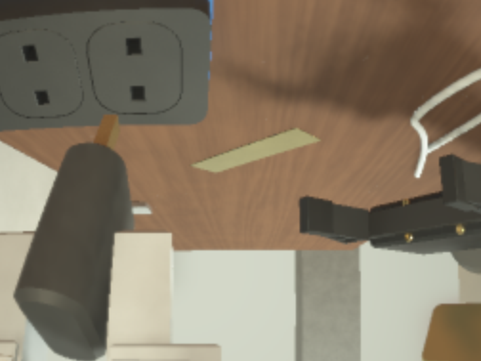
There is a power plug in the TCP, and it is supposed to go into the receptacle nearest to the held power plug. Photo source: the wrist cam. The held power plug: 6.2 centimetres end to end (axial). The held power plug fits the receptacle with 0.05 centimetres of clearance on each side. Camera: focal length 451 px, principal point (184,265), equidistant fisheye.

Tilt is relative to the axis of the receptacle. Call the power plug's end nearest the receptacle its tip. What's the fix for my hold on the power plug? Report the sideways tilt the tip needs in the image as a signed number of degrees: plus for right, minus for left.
-7°
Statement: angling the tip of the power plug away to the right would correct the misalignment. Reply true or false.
false
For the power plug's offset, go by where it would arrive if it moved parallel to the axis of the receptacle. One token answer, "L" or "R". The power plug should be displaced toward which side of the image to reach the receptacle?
R
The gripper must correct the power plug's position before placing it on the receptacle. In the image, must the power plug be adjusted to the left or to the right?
To the right
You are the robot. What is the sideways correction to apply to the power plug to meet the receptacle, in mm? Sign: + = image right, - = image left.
+2.5 mm
